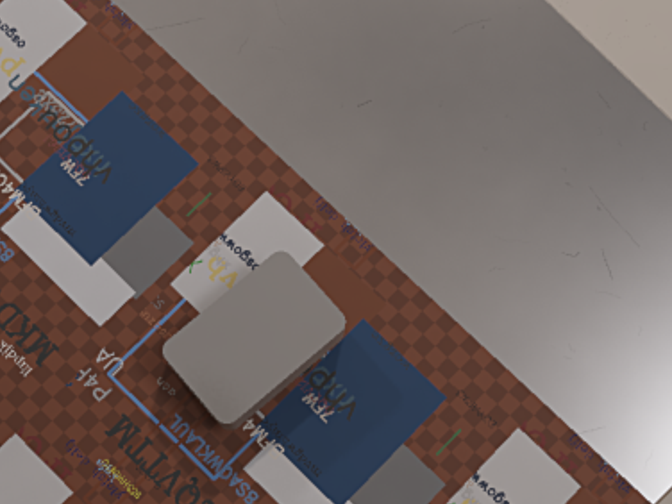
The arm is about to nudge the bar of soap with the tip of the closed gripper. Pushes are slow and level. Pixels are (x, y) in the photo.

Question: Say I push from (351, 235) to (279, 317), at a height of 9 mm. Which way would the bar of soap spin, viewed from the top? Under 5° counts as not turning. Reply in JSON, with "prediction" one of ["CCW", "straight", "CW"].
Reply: {"prediction": "straight"}
